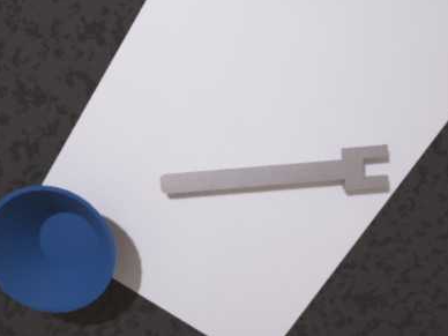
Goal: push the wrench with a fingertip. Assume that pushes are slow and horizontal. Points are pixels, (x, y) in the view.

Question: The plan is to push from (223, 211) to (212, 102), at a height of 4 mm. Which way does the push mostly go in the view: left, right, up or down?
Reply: up

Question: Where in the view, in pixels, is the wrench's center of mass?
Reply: (284, 174)

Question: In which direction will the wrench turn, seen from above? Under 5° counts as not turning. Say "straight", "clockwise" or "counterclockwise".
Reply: clockwise
